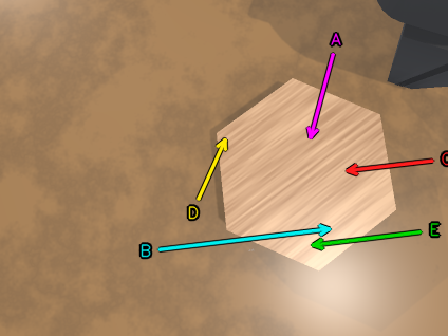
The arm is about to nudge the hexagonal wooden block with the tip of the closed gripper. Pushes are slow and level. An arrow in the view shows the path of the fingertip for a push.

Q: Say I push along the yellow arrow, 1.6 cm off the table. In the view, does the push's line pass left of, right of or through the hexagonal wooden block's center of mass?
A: Left of it

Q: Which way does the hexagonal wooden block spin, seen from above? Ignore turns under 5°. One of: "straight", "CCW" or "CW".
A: CW
